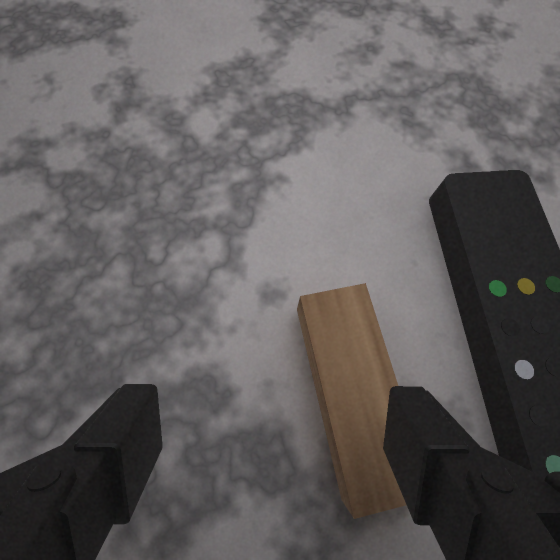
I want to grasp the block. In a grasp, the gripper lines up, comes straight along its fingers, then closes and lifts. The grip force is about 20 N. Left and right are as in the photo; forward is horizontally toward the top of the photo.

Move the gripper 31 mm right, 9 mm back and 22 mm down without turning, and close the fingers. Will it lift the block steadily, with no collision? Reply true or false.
false

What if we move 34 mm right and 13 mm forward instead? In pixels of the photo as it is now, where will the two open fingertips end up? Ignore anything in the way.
(289, 366) and (500, 367)

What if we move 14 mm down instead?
(176, 414) and (370, 416)

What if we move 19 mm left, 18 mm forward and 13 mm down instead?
(121, 352) and (306, 354)

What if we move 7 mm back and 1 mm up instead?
(156, 447) and (389, 449)

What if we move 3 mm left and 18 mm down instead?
(169, 414) and (356, 415)

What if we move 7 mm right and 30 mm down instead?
(209, 412) and (379, 413)
